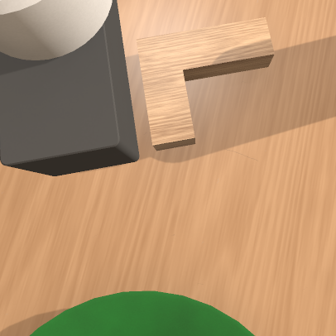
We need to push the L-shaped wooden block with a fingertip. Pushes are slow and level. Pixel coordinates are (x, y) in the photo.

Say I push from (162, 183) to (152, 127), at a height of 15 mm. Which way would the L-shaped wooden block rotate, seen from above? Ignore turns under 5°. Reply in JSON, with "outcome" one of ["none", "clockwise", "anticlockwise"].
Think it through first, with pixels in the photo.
In the photo, it goes mostly up.
The center of mass is at (193, 72).
The push's line passes left of the center of mass.
Pushing up, left of the center of mass, turns it clockwise.
Answer: {"outcome": "clockwise"}
